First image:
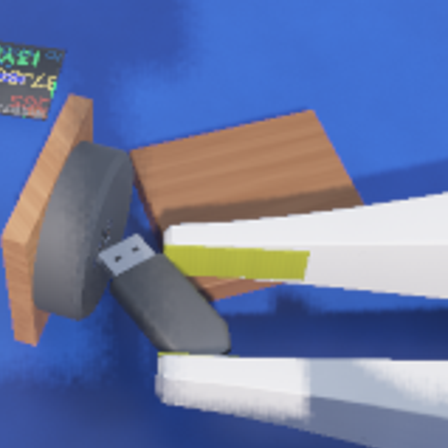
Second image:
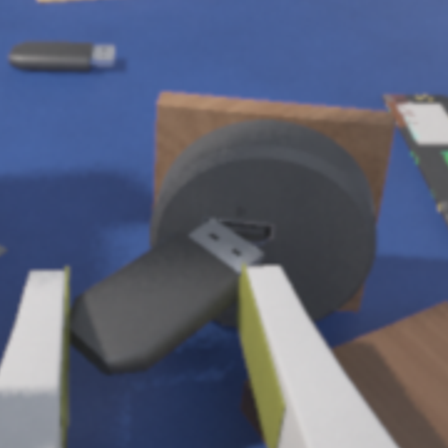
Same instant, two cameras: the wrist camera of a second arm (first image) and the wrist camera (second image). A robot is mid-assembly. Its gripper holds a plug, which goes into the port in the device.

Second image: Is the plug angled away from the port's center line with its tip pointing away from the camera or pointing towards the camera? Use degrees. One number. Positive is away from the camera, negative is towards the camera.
-7
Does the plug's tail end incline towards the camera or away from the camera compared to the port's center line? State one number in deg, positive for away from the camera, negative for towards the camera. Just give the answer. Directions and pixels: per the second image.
7
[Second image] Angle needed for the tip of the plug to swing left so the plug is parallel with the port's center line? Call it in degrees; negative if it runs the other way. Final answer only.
34
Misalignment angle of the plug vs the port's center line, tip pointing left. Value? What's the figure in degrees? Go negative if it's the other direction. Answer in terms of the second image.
-34
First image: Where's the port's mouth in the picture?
(102, 244)
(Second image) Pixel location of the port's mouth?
(238, 231)
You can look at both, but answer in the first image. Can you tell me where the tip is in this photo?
(115, 247)
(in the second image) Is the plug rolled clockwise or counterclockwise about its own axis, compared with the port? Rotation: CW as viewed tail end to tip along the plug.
clockwise
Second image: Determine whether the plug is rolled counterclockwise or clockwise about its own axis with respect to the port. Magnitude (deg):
clockwise, 8°
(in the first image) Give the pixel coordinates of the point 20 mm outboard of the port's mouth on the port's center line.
(171, 263)
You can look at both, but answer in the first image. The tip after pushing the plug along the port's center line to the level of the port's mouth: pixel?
(102, 244)
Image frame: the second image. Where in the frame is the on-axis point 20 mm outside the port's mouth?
(229, 289)
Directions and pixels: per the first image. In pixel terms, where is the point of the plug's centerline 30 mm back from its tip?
(183, 326)
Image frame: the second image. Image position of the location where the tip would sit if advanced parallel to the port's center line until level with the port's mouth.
(238, 232)
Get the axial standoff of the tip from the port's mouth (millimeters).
3.9 mm
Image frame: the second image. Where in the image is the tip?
(236, 242)
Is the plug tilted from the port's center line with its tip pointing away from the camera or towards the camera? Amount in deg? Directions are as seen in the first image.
away, 17°
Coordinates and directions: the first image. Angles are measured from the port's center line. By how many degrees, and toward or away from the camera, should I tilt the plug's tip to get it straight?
17 degrees, toward the camera.
